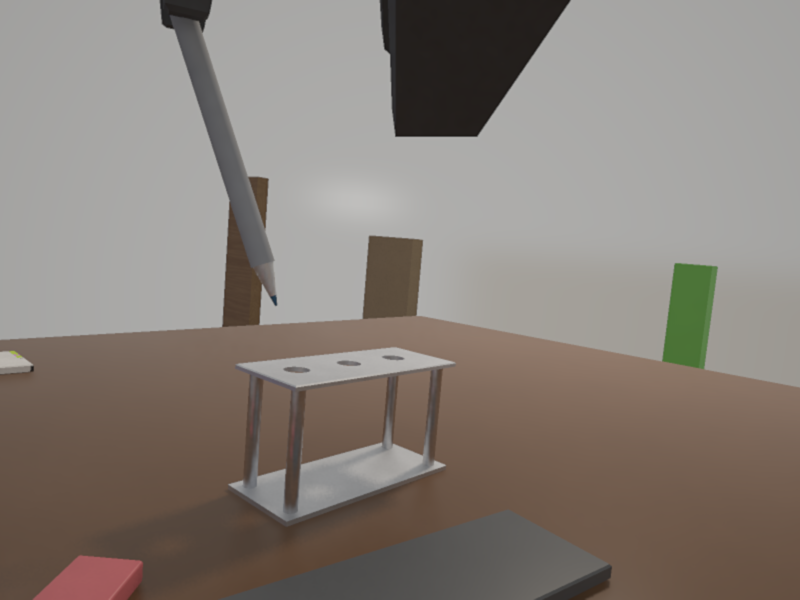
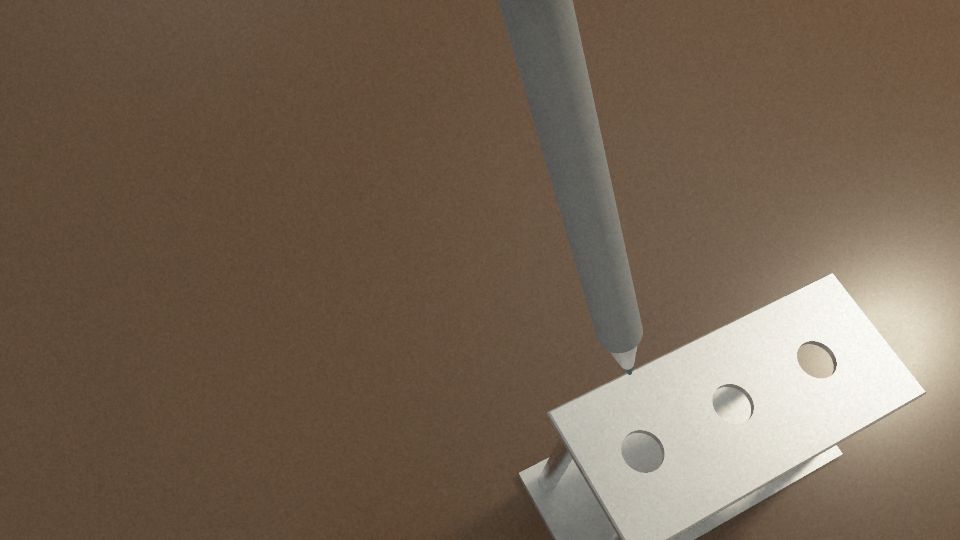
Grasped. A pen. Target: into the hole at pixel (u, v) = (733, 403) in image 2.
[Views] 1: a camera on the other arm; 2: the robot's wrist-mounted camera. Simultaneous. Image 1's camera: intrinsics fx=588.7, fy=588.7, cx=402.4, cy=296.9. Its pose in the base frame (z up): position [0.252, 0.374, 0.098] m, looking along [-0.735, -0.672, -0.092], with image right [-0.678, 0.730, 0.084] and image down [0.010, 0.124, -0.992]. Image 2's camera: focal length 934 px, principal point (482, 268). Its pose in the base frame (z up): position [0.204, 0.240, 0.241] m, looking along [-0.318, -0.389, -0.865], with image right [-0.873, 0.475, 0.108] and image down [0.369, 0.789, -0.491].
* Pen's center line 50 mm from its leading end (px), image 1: (233, 171)
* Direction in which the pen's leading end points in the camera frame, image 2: [0.25, 0.57, 0.78]
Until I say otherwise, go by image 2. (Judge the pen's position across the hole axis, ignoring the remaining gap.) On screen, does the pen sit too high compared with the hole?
No
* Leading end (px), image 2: (629, 373)
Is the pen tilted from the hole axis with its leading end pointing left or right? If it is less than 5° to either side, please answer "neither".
Right
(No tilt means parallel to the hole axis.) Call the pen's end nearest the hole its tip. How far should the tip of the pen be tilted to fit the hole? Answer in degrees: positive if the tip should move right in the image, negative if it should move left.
-20°
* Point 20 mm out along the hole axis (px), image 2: (766, 368)
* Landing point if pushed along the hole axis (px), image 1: (272, 363)
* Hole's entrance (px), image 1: (348, 363)
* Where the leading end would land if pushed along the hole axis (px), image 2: (606, 411)
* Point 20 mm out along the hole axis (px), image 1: (352, 312)
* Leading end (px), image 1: (276, 305)
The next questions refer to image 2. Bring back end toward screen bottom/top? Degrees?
Toward screen bottom, 6°
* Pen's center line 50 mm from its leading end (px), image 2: (591, 222)
